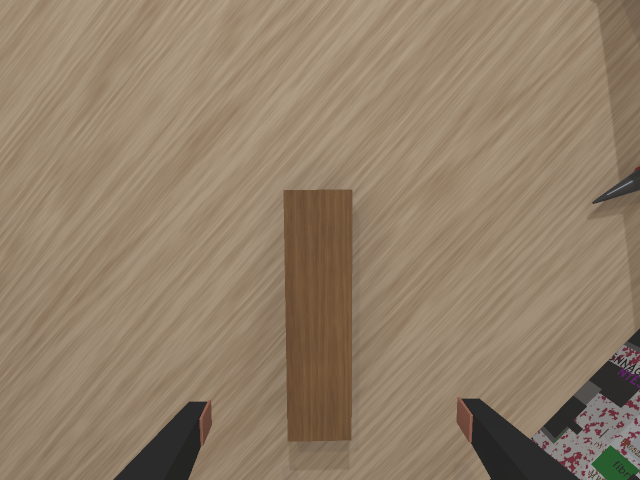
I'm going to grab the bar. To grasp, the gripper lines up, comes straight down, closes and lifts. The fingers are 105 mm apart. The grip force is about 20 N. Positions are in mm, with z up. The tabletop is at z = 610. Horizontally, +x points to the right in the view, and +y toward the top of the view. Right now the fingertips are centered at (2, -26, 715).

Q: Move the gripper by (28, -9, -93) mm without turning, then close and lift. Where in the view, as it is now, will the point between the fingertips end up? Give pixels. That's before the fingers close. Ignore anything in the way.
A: (369, 347)

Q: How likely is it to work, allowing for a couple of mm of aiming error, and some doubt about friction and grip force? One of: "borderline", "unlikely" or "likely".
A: borderline

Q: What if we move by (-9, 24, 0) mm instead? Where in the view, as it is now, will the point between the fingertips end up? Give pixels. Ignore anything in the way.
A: (314, 356)

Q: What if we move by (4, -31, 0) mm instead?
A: (343, 478)

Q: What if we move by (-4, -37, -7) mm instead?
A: (325, 478)

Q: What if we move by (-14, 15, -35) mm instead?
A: (303, 346)

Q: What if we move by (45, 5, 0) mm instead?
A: (439, 399)

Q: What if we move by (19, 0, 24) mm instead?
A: (388, 445)

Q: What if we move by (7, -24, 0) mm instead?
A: (349, 461)

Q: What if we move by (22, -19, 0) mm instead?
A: (385, 451)
